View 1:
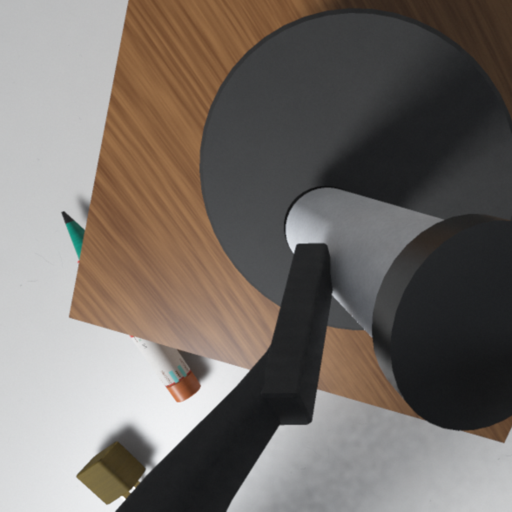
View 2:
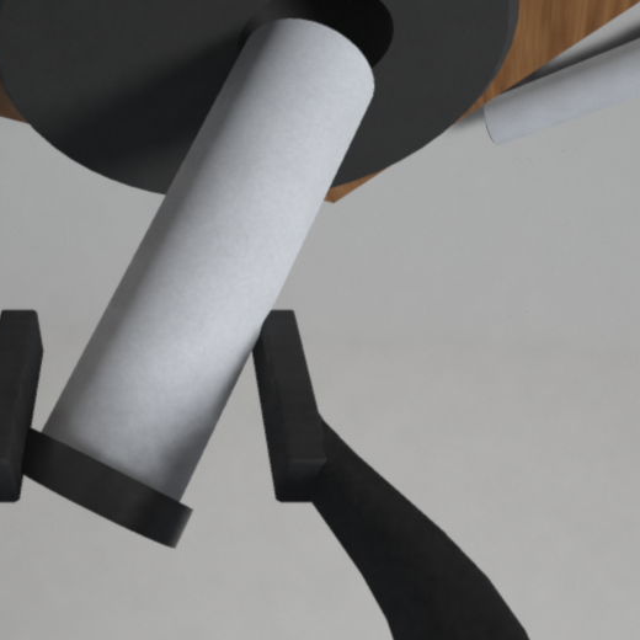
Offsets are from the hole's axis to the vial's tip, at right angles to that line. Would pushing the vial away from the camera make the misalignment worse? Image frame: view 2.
Yes
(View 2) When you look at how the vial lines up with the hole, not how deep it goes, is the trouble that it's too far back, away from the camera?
Yes
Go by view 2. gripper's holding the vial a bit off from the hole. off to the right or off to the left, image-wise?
to the left
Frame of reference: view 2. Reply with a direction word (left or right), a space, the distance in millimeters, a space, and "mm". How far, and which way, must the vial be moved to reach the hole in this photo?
right 1 mm
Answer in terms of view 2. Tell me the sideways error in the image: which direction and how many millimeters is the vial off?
Left, 1 mm
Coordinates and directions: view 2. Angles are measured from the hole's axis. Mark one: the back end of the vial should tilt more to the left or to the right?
right
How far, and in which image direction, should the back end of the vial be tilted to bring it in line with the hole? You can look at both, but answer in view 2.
23° to the right
